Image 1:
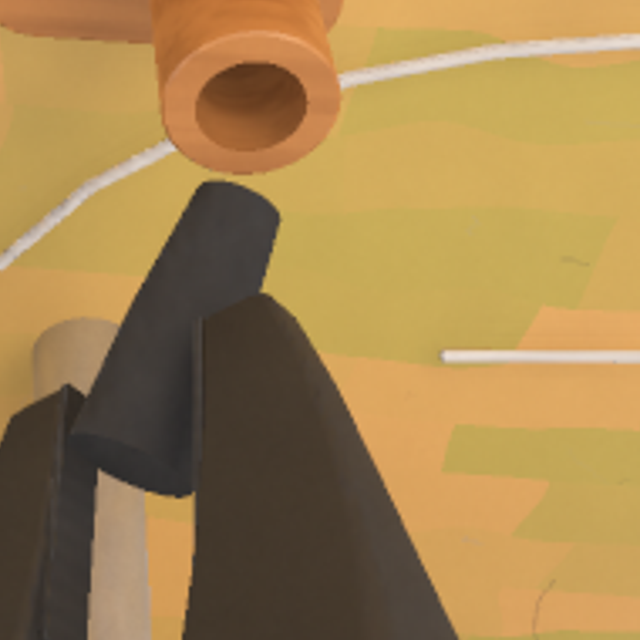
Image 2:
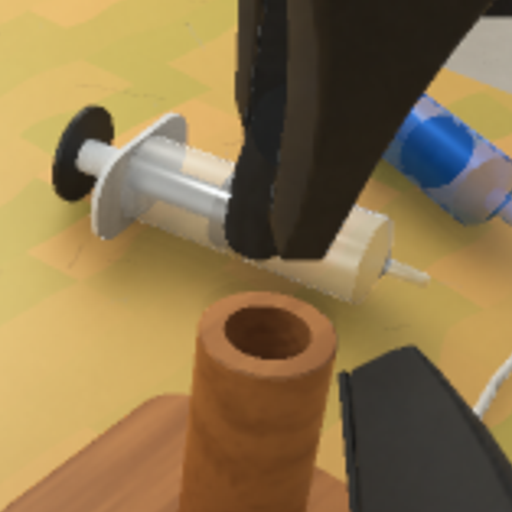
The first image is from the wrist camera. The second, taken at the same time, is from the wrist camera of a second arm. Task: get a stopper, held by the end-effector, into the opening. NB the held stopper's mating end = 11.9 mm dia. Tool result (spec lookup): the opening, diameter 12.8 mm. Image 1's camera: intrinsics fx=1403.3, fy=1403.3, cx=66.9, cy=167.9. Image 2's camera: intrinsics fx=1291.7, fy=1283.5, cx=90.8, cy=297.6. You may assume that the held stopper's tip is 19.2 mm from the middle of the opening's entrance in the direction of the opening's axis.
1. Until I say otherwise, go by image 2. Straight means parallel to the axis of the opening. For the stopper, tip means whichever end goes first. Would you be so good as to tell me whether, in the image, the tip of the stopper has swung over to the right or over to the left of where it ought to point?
It has swung 8.2° over to the left.
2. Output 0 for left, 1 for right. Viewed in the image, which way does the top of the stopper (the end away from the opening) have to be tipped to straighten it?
0
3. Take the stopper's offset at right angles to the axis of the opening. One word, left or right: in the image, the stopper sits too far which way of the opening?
left
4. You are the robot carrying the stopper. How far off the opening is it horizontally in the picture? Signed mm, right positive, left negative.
-3.4 mm
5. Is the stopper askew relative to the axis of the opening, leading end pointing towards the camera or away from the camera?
away
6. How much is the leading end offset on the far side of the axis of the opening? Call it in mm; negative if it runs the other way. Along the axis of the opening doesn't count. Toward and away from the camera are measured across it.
-2.3
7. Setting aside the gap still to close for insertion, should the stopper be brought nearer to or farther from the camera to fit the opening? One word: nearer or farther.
farther
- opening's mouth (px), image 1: (250, 107)
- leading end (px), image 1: (238, 206)
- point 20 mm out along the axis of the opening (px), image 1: (272, 226)
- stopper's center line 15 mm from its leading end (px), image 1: (184, 333)
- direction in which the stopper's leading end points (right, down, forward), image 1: [0.40, -0.81, 0.43]
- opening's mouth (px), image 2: (267, 332)
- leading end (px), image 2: (257, 229)
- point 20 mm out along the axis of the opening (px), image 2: (284, 218)
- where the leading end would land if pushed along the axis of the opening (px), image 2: (242, 338)
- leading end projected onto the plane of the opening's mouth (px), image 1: (220, 93)
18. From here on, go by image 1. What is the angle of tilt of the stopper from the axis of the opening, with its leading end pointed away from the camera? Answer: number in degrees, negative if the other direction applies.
-17.4
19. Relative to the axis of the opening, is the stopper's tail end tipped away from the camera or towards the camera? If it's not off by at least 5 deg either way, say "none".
away
